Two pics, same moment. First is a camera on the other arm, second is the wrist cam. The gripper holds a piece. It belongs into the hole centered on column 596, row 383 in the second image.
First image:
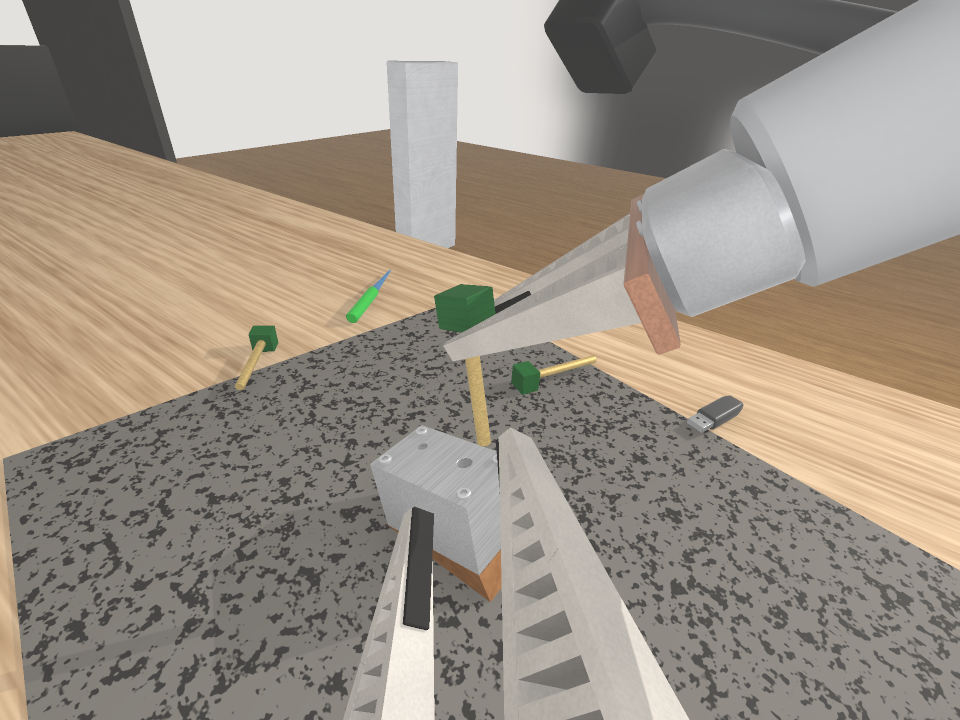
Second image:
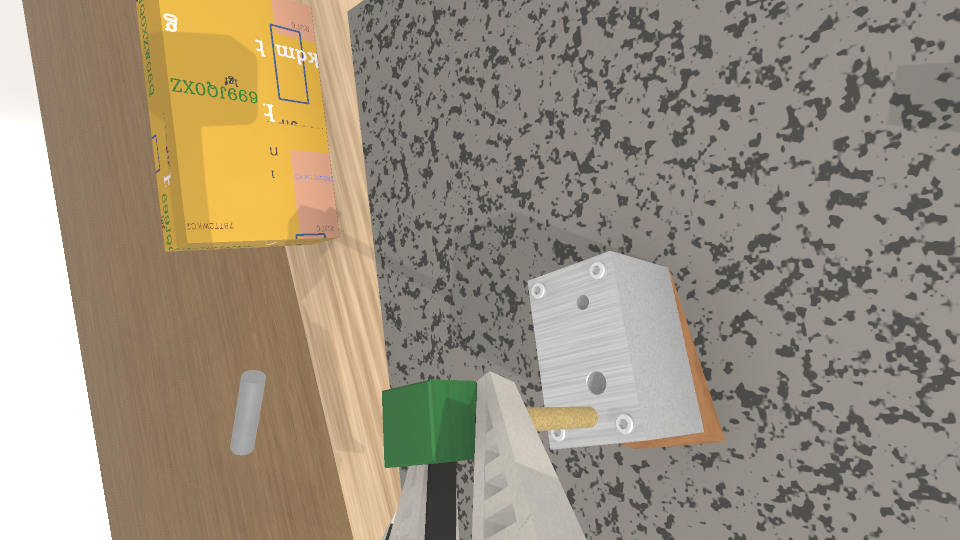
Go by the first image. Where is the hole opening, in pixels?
[464, 462]
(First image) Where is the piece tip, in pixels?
[484, 442]
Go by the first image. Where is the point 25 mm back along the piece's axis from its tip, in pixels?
[477, 394]
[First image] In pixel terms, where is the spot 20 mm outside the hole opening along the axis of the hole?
[458, 427]
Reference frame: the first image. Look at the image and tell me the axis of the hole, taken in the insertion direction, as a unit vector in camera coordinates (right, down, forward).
[0.13, 0.89, 0.44]
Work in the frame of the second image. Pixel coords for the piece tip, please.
[589, 416]
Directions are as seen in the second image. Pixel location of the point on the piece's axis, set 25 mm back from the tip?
[539, 419]
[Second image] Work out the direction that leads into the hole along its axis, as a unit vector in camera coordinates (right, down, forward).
[0.71, 0.14, 0.69]
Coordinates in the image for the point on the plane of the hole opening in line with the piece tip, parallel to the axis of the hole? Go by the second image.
[612, 415]
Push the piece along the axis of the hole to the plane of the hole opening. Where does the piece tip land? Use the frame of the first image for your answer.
[487, 464]
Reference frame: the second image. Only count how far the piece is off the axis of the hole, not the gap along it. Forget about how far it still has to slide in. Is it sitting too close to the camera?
Yes
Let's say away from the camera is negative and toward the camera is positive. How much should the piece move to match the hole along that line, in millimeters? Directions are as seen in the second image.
-5.1 mm
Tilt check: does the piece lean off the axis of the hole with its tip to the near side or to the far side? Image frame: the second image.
far side
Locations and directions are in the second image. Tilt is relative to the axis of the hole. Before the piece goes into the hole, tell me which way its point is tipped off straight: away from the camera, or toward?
Away
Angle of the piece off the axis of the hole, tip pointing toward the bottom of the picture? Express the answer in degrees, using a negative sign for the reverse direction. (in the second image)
+1
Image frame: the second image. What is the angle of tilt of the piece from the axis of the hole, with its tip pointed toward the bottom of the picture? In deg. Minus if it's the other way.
+1
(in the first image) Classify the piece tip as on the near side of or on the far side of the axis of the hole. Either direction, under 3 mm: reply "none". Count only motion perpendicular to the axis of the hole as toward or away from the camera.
near side
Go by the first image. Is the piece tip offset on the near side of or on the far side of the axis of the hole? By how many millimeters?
4.5 mm to the near side
